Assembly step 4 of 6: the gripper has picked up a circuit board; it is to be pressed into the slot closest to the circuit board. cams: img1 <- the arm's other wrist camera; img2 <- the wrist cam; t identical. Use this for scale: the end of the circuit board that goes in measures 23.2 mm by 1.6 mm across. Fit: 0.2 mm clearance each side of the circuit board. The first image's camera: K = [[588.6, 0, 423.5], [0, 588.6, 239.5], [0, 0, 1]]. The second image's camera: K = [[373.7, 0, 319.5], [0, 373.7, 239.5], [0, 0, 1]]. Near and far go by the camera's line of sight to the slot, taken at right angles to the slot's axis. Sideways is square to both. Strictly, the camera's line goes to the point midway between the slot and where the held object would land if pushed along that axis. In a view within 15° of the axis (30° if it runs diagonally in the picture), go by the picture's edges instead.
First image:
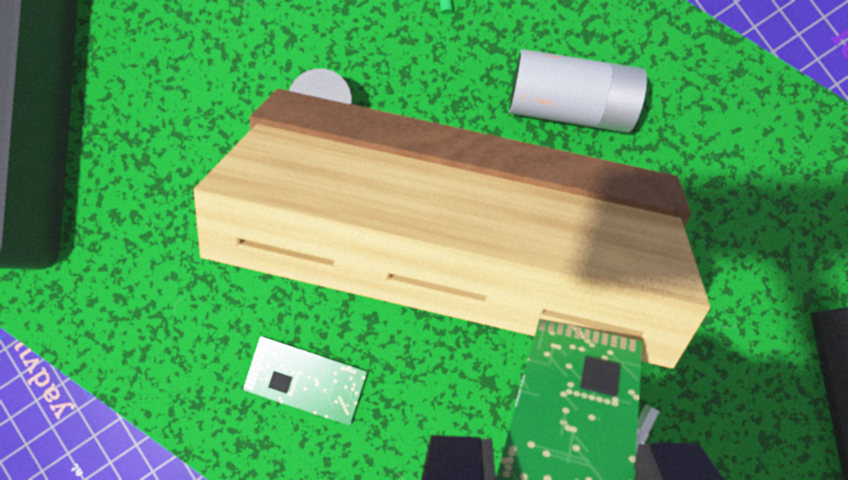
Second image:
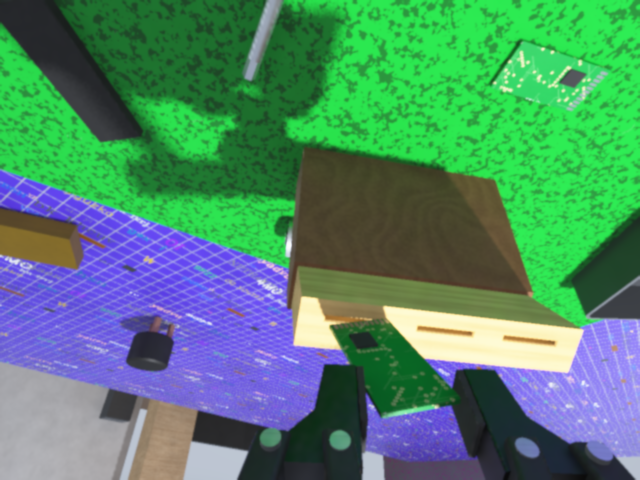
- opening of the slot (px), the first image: (592, 325)
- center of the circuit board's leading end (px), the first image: (589, 331)
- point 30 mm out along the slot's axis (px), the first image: (601, 432)
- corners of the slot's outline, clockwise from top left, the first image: (544, 310), (644, 334), (641, 339), (541, 316)
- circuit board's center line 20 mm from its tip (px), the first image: (578, 396)
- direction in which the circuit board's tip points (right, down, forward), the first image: [0.33, -0.54, 0.78]
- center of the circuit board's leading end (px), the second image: (358, 322)
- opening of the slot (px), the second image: (355, 321)
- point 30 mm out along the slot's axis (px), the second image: (373, 366)
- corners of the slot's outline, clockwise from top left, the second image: (325, 315), (385, 322), (383, 326), (324, 320)
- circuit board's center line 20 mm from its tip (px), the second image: (379, 351)
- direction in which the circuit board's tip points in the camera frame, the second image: [-0.25, -0.26, 0.93]
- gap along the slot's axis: 2.0 mm
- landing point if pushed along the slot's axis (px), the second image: (357, 320)
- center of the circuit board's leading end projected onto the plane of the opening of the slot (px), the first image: (588, 325)
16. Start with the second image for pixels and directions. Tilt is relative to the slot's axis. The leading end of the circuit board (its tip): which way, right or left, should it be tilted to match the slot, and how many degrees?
Right, 8°
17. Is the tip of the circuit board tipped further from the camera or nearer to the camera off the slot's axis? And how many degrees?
4° nearer
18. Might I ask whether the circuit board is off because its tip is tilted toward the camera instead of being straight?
Yes
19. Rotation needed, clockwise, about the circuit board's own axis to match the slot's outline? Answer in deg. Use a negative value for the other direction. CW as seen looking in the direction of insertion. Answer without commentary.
9
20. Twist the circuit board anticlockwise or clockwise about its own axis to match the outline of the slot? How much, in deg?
9° clockwise
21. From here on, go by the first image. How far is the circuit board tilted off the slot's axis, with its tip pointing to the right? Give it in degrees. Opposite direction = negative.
9
